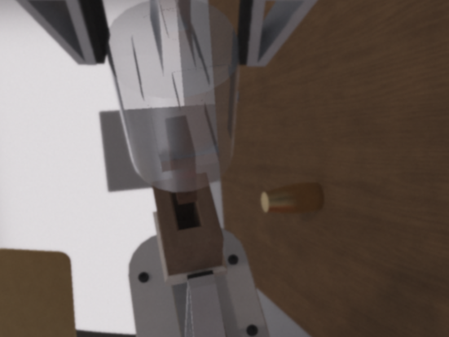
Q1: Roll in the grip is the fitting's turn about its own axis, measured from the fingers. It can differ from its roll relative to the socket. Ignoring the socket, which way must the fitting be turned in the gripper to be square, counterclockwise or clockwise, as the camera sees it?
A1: It must be turned clockwise in the gripper.
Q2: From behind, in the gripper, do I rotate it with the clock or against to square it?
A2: with
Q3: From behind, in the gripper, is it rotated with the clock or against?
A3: against
